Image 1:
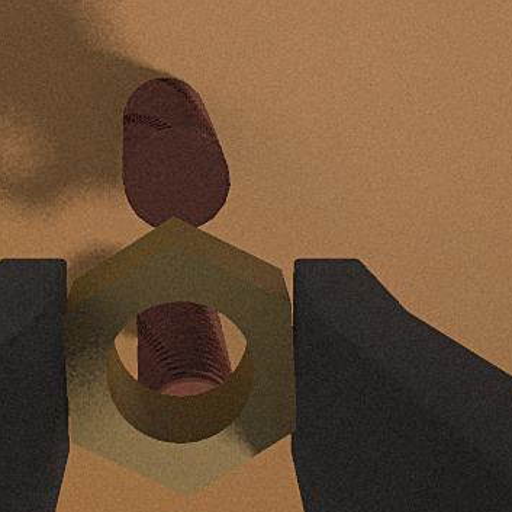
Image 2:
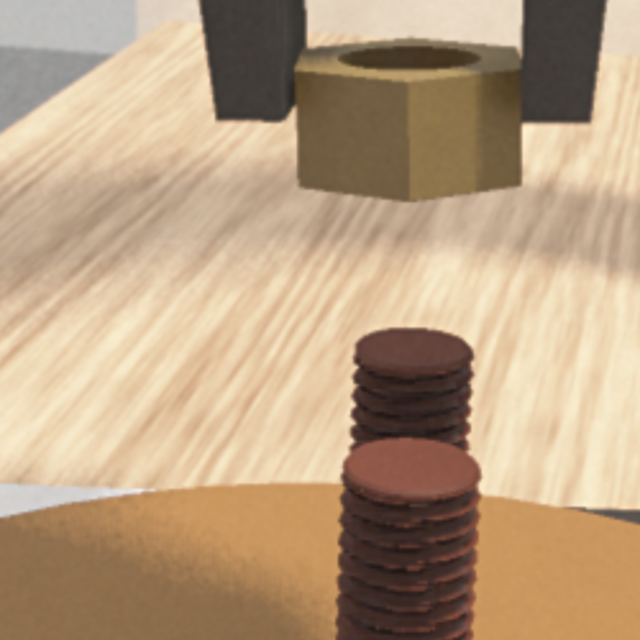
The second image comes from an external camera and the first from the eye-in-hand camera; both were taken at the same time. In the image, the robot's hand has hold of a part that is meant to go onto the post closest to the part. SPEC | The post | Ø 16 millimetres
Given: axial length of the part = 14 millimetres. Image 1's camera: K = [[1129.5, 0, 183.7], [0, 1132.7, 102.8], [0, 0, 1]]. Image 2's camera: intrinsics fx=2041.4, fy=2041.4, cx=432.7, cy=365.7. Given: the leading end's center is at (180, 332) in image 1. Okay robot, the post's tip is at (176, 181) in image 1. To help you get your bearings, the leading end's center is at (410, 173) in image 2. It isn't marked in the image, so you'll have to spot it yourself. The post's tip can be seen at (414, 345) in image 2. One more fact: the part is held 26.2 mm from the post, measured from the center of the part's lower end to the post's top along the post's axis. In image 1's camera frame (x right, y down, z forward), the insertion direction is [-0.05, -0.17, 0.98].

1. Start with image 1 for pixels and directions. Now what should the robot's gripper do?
Tilt the part's rear end 3° right and 2° away from the camera, pivoting on its leading end. Shift the part 2.6 mm right and 12.5 mm toward the camera. Then guide it straight on.
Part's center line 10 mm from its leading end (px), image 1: (180, 361)
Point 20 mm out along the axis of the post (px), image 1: (183, 219)
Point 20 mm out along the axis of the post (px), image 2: (420, 195)
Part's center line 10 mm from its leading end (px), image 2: (409, 89)
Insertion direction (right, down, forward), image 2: [-0.05, 0.94, 0.35]
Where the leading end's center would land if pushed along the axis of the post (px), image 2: (401, 380)
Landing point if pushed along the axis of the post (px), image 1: (171, 266)
